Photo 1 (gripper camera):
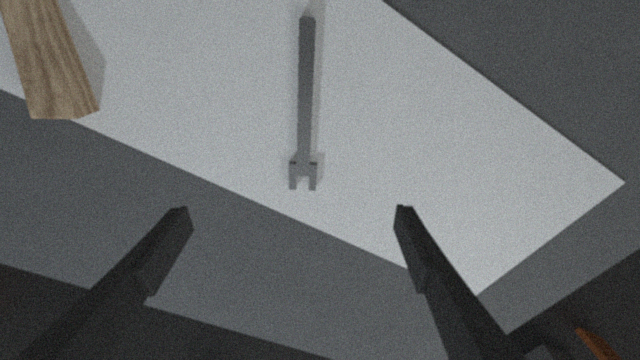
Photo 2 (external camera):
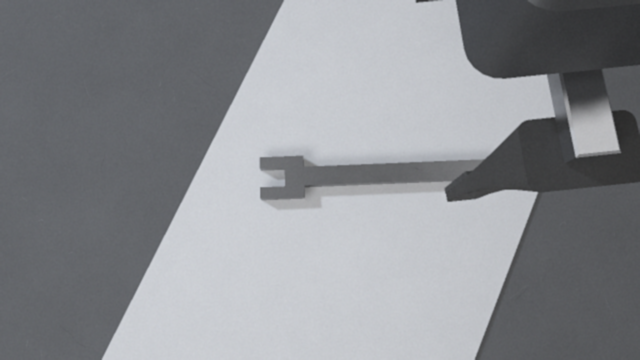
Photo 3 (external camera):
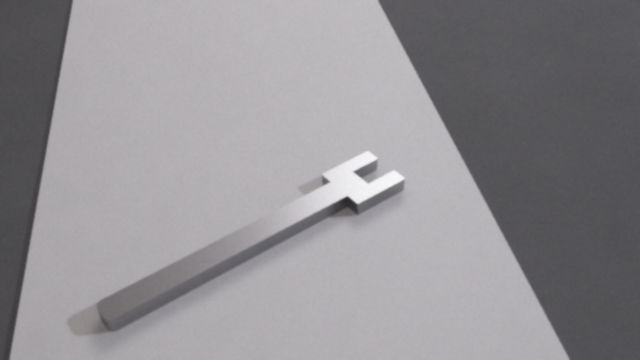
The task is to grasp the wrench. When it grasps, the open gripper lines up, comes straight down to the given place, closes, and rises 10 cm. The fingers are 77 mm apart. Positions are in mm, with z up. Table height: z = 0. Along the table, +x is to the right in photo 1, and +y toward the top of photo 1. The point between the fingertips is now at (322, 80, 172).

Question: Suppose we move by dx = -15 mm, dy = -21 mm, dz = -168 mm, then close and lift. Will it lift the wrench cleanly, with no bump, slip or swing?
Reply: Yes.
